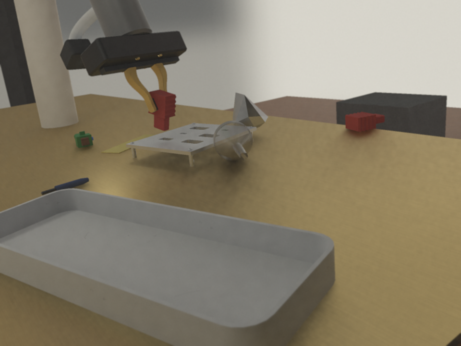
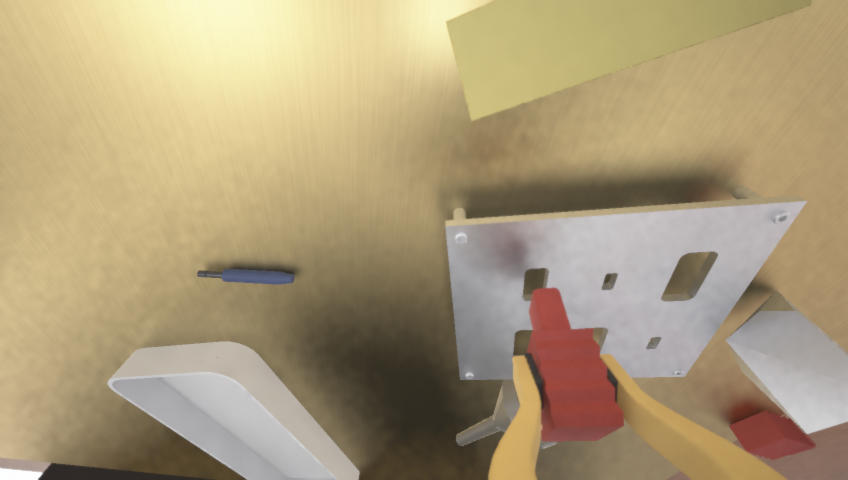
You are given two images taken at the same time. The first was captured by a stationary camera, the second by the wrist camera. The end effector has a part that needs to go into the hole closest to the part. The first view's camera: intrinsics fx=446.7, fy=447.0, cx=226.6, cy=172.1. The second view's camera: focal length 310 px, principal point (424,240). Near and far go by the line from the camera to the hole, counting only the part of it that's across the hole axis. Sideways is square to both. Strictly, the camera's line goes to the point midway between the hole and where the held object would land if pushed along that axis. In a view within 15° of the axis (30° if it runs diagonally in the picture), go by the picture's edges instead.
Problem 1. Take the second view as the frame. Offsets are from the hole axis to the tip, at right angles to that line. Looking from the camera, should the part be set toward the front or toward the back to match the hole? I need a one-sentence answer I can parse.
It should be set toward the back.

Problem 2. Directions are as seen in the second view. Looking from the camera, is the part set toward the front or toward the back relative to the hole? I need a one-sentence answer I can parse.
It is set toward the front.

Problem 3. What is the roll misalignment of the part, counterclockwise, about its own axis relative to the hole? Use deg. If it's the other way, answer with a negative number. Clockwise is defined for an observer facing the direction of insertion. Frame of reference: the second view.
2

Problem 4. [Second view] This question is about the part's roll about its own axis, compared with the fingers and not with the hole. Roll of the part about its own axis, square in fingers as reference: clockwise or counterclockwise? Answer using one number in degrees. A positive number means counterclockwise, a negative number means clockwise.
2

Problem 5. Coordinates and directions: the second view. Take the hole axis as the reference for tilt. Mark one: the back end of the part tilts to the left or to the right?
left

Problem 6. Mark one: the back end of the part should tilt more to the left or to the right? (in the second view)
right

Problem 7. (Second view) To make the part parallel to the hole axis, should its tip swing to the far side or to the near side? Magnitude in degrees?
Far side, 13°
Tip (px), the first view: (161,128)
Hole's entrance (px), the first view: (166,139)
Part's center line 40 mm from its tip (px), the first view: (162,95)
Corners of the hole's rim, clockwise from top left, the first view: (157,139), (163,137), (174,138), (168,140)
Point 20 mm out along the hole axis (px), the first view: (163,122)
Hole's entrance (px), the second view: (535,285)
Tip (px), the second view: (542,300)
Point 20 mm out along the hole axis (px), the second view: (548,324)
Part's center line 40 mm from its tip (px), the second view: (575,422)
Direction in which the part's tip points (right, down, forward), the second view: [0.01, -0.77, 0.64]
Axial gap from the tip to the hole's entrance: 13.0 mm
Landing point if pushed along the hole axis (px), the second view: (534,276)
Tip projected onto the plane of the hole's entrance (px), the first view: (162,138)

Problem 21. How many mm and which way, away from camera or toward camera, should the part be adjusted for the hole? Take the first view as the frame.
3.4 mm toward the camera.
